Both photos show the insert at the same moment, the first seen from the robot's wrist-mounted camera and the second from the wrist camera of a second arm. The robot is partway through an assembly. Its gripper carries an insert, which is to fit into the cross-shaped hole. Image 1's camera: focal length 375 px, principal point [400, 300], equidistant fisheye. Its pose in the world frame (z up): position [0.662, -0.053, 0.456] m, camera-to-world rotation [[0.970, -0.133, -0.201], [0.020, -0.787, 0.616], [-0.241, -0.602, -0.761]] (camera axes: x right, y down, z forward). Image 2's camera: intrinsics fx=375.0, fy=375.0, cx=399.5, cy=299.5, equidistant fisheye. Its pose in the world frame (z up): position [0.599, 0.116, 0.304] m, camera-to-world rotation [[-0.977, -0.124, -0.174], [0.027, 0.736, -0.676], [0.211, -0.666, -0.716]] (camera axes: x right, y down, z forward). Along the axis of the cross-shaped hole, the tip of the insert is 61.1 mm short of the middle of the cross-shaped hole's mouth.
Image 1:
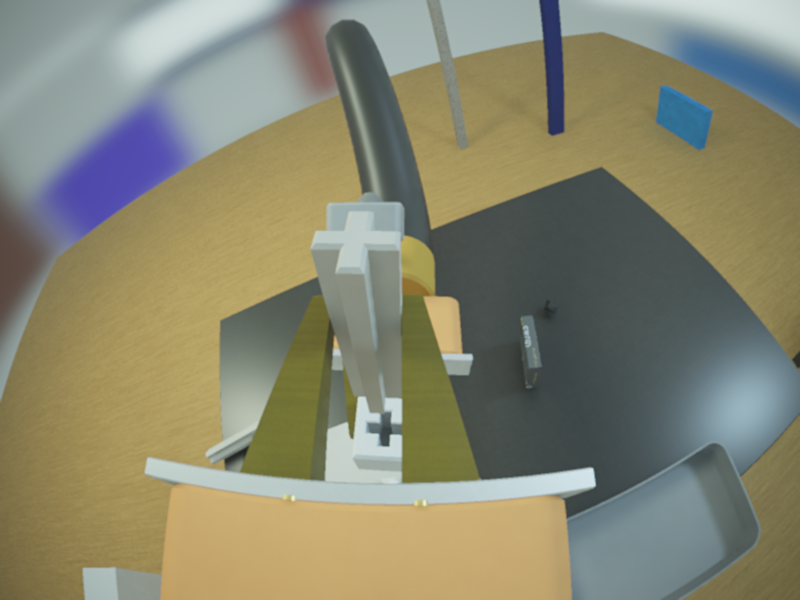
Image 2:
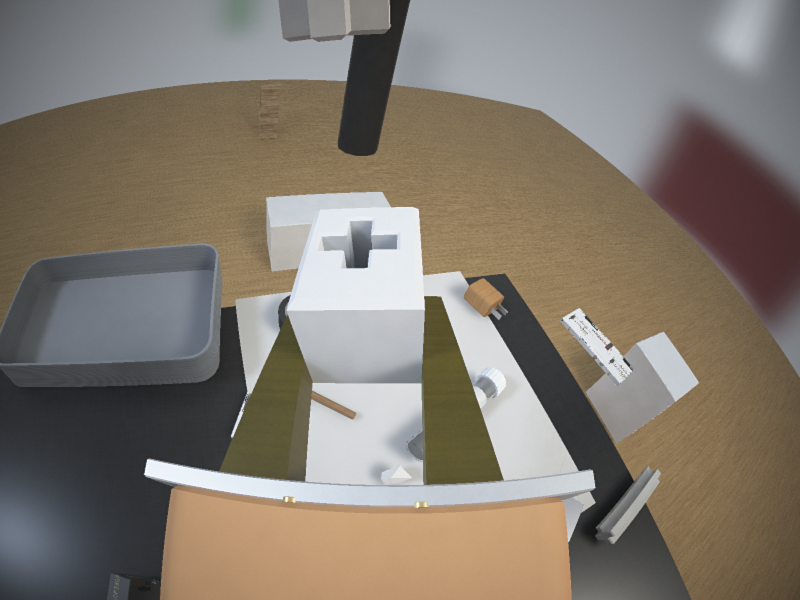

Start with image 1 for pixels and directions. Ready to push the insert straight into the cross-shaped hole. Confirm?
Yes. It's lined up and straight, so slide it straight in.

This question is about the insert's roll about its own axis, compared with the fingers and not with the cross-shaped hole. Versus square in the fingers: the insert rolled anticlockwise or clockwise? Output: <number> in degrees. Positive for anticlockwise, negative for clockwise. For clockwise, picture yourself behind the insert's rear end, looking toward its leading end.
-3

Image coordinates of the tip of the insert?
[379, 391]

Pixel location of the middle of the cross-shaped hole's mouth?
[384, 428]

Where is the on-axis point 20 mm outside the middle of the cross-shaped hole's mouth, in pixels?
[383, 418]

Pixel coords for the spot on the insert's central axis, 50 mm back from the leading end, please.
[370, 341]

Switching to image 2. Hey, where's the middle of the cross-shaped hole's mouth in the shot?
[357, 240]

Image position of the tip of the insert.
[337, 35]

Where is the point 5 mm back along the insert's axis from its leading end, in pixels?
[336, 15]

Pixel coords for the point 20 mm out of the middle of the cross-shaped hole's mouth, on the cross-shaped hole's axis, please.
[351, 183]

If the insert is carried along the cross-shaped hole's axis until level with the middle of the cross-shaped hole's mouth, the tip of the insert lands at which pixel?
[357, 240]

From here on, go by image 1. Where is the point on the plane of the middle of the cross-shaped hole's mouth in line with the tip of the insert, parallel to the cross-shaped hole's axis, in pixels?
[384, 428]

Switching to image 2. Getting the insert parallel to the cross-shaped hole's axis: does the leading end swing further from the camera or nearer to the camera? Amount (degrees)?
0°
